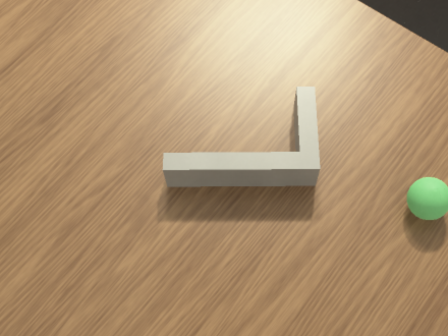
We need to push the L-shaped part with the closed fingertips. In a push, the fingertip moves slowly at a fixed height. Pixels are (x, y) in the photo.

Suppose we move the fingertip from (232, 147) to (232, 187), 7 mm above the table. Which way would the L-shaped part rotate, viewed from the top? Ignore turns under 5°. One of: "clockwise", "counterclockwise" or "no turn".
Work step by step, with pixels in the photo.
In the photo, it goes mostly down.
The center of mass is at (262, 155). Projected to the push's height, it's at (262, 160).
The push's line passes left of the center of mass.
Pushing down, left of the center of mass, turns it counterclockwise.
Answer: counterclockwise
